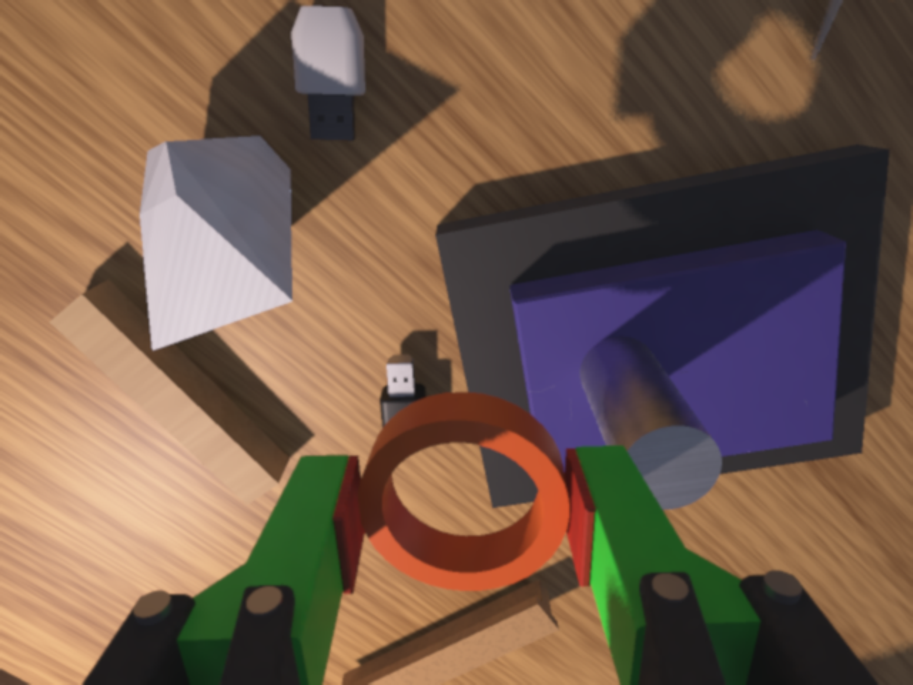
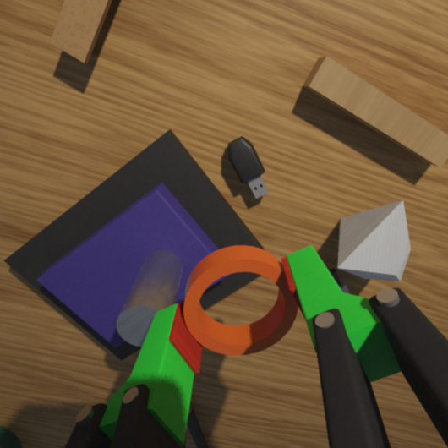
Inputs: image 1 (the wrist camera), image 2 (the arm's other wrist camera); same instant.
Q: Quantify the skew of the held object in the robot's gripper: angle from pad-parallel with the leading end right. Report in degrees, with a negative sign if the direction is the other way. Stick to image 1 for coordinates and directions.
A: 5

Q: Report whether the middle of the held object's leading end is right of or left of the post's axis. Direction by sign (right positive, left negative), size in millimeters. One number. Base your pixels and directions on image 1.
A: -41.3

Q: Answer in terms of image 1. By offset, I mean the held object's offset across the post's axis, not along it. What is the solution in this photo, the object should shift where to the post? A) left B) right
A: B

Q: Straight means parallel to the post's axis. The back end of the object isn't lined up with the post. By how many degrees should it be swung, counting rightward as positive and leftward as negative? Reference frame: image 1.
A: +4°
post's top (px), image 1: (670, 469)
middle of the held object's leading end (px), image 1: (465, 477)
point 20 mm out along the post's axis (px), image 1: (706, 535)
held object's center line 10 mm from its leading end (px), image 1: (462, 508)
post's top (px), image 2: (142, 327)
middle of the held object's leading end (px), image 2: (238, 292)
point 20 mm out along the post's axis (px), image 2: (129, 366)
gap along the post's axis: 3.1 mm
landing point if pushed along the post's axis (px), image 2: (238, 288)
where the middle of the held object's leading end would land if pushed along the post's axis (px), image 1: (465, 468)
